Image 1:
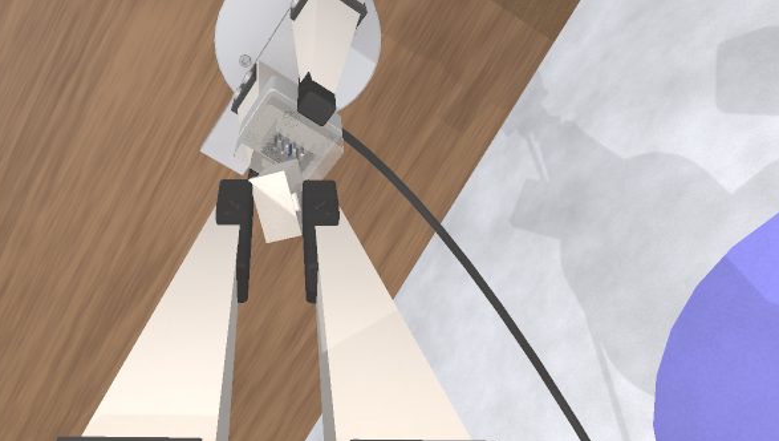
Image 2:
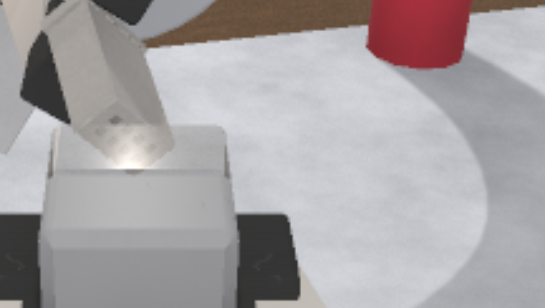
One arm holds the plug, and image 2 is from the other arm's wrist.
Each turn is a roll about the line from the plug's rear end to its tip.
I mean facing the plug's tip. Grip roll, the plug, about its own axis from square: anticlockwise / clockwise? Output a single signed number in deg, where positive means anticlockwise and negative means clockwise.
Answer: -16
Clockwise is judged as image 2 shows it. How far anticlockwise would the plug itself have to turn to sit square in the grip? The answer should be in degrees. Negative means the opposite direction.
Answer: 16
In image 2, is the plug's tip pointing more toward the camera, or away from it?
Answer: toward
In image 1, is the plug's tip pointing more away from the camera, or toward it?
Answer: away
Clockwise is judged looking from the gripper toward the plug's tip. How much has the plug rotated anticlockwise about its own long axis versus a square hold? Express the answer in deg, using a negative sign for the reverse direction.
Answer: 16
